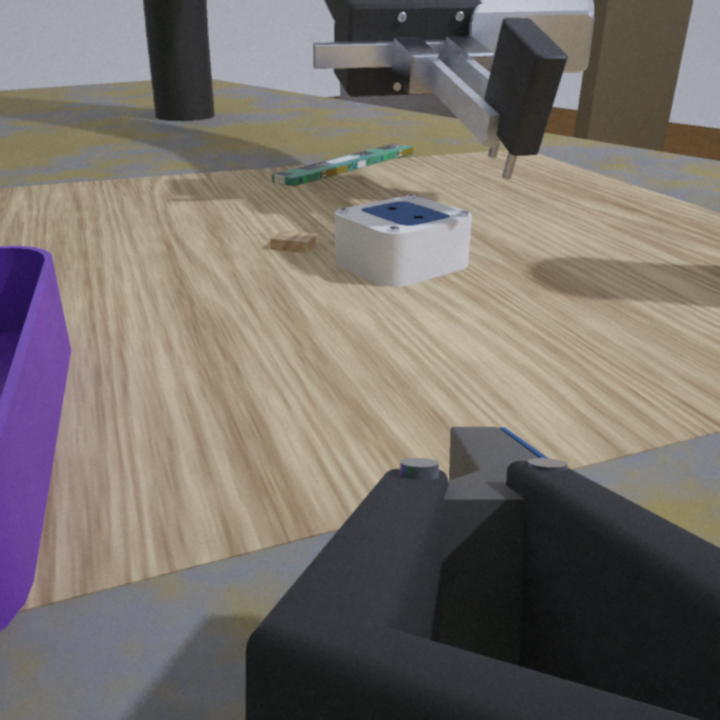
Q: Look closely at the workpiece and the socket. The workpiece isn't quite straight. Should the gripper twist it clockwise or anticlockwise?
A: anticlockwise

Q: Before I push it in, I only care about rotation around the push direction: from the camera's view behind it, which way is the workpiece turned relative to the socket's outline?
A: Clockwise

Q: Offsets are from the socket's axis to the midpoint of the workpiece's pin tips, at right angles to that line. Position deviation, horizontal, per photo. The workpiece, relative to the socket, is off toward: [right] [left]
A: Right

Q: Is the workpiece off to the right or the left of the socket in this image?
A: The right

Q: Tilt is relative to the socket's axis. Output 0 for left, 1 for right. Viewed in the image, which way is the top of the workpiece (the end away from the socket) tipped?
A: 1

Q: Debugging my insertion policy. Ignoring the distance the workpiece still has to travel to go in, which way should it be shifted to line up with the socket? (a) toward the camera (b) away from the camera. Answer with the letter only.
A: a

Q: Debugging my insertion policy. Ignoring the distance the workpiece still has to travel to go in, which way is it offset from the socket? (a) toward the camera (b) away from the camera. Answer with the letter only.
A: b

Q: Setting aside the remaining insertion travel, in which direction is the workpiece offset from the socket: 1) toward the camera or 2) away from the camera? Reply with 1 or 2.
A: 2

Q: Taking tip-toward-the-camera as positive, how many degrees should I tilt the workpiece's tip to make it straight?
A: 17 degrees

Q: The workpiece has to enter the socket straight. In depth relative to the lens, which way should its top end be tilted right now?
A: Away from the lens
